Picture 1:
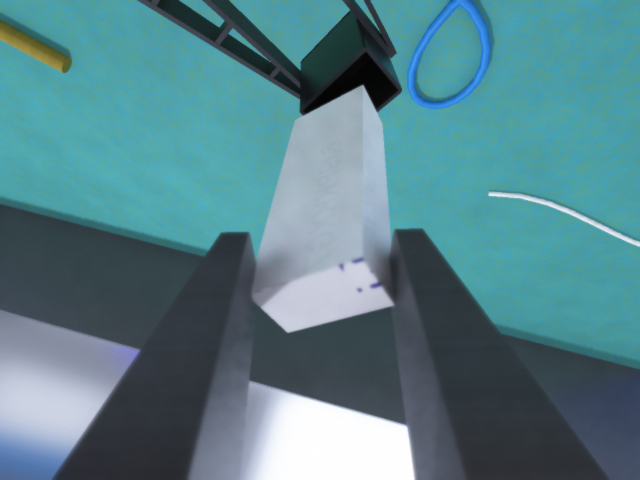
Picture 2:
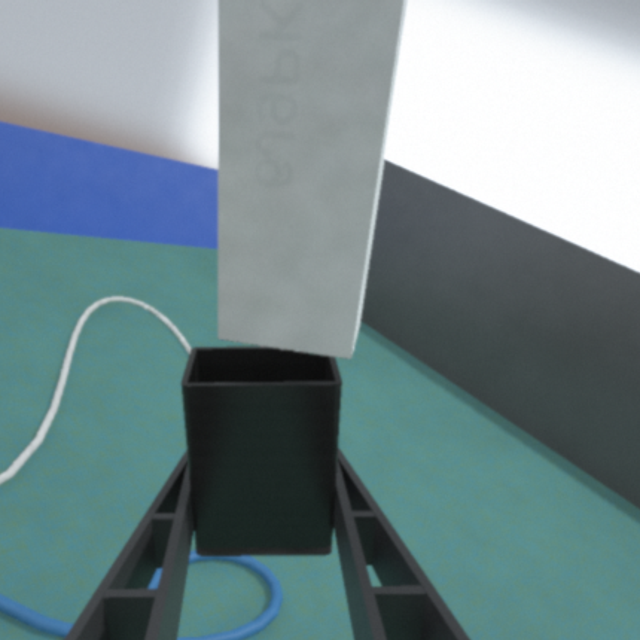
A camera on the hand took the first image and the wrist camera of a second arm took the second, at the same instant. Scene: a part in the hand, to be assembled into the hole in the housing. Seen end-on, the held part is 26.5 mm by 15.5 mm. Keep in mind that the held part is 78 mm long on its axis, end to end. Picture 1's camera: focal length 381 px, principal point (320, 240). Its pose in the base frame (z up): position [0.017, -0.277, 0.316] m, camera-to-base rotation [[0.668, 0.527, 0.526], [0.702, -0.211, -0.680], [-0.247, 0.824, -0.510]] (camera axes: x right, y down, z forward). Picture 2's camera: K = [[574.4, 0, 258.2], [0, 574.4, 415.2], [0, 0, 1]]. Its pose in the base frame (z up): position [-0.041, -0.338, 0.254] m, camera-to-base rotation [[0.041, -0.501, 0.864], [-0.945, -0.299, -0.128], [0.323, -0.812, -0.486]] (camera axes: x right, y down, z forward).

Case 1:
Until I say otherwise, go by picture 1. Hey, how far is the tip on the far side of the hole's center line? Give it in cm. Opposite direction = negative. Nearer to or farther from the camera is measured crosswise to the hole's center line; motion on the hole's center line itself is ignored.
0.3

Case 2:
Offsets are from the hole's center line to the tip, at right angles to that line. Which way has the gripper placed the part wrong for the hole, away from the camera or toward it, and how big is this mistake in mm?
Away from the camera, 3 mm.

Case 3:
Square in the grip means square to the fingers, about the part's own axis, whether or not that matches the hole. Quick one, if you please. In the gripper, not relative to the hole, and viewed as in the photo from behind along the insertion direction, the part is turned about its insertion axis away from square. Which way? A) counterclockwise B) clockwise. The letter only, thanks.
A

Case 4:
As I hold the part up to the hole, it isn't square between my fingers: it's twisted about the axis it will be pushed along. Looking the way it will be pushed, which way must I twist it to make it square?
Clockwise

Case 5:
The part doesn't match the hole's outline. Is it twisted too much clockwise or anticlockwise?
clockwise

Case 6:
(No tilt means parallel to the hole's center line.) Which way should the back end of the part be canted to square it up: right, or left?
It should be canted right.

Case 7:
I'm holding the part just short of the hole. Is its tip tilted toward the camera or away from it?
Away from the camera.

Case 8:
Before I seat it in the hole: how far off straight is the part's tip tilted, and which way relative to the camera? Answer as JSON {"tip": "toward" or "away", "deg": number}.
{"tip": "away", "deg": 3}
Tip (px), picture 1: (338, 121)
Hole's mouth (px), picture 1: (350, 100)
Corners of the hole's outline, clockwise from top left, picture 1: (302, 110), (366, 51), (398, 90), (336, 142)
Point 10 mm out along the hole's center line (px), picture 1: (352, 114)
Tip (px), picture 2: (290, 332)
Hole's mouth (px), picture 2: (261, 364)
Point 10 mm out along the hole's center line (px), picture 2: (260, 318)
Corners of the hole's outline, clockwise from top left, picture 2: (196, 348), (326, 347), (335, 381), (187, 383)
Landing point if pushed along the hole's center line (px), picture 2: (290, 363)
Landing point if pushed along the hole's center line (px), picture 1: (337, 112)

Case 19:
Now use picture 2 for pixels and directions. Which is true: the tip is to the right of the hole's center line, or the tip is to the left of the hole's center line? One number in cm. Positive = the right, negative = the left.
0.6

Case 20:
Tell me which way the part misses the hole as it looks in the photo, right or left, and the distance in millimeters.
Right, 6 millimeters
